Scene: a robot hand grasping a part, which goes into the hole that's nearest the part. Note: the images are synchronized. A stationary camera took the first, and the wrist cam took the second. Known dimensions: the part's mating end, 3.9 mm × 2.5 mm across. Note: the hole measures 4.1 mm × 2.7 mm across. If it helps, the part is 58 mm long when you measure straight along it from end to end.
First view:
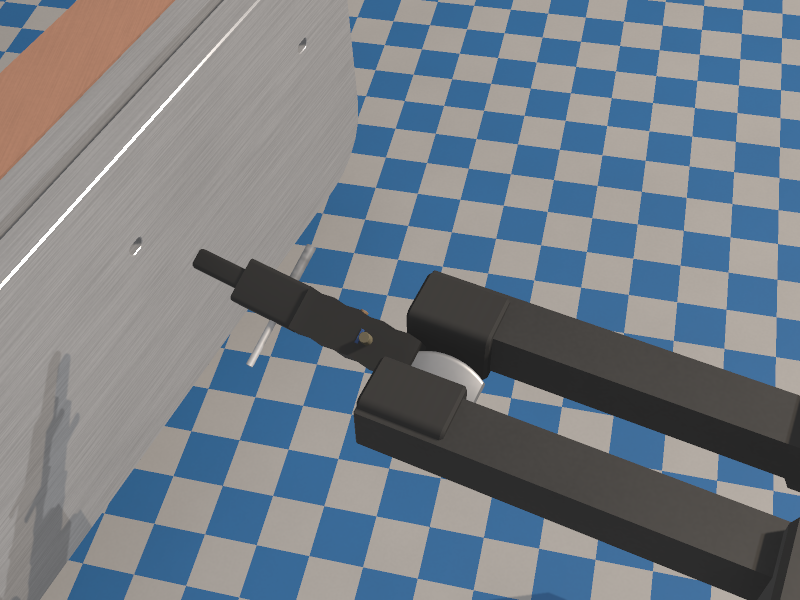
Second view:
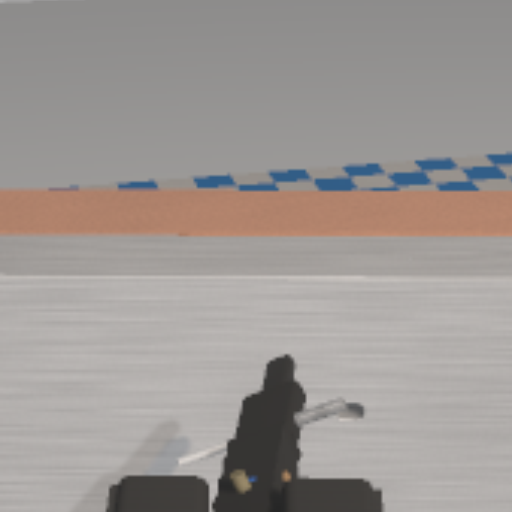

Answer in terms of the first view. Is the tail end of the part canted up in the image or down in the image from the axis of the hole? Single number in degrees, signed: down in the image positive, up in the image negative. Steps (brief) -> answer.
Leading end at (198, 258)
50 mm back along its center line: (435, 375)
If it were straight, that would be at (445, 353)
The difference has a component of 24.0 px down in the image
At about 5.93 px/mm, that's 24.0 / 5.93 = 4.0 mm
Its tail end leans asin(4.0 / 50) = 5° that way, so its leading end points up in the image
Final answer: 5
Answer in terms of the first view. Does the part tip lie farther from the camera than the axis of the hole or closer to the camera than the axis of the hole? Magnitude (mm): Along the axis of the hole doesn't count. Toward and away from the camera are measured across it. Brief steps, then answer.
The first view: leading end at (198, 258), hole at (136, 246)
The second view: leading end at (281, 364), hole at (350, 412)
Let g be the gap along the axis, d the offset away from the first view's camera, and s the offset downward in the first view
s ≈ -2.3 mm
In the first view it looks 11.1 mm out along the axis: 0.85 g + 0.53 d = 11.1
In the second view it looks -7.1 mm out along the axis: 0.46 g + 0.78 d + 0.42 s = -7.1
Solving: g = 28.4 mm, d = -24.6 mm
Final answer: Closer, 24.6 mm
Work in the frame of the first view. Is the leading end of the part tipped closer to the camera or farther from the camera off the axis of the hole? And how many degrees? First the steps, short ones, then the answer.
If it were straight, the part would be seen about 61° from end-on
It's seen about 61° from end-on
Its tail end leans 61 - 61 = 0°
Final answer: 0°
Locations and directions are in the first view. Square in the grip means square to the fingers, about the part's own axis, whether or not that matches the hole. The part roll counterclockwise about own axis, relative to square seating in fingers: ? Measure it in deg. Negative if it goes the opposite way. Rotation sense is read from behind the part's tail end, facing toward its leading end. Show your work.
Across its leading end, its midline runs from (193, 267) to (203, 248)
Square in the fingers, that would run from (191, 265) to (204, 251)
So it's rolled about 26° counterclockwise
Final answer: 26
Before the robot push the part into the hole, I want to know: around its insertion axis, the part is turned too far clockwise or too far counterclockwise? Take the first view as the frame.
Too far counterclockwise
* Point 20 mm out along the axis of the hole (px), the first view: (214, 277)
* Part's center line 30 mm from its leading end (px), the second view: (259, 474)
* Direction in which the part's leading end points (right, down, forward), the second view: [0.11, -0.48, 0.87]
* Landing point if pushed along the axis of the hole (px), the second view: (285, 286)
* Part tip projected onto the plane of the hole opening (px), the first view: (75, 211)
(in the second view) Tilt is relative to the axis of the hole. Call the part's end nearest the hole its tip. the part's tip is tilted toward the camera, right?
yes
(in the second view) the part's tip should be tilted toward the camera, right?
no
